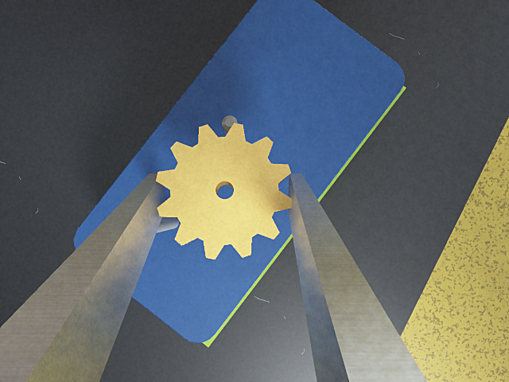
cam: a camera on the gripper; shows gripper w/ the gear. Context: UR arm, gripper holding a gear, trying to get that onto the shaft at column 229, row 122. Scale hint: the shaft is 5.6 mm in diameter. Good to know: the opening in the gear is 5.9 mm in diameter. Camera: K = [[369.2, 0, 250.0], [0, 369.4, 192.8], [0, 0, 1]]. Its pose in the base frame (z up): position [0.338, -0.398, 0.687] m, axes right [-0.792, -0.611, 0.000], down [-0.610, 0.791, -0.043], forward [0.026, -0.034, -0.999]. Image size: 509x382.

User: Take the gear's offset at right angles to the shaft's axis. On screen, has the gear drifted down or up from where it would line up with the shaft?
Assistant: Down
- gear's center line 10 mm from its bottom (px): (224, 190)

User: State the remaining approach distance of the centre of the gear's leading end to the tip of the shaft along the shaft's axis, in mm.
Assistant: Can't tell exactly when looking along the axis: about 0 to 10 mm. A side view would help.
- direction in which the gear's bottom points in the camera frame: [-0.03, 0.08, 1.00]
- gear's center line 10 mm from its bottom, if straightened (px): (223, 191)

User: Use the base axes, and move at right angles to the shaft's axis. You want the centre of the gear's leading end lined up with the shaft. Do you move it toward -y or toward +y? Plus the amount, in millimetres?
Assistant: 21.1 mm -y

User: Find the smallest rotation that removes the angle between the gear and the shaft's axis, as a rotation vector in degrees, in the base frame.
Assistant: [-3, 0, 0]

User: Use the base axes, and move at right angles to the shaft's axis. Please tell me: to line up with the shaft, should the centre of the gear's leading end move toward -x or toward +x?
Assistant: +x

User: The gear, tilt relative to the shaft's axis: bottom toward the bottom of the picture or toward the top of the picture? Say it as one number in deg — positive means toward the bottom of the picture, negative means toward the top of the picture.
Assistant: 2

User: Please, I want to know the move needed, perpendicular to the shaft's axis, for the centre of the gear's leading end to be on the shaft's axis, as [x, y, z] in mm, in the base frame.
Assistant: [14.9, -21.1, 0.0]
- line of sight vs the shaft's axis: 14°
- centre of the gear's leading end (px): (225, 192)
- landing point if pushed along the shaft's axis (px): (226, 193)
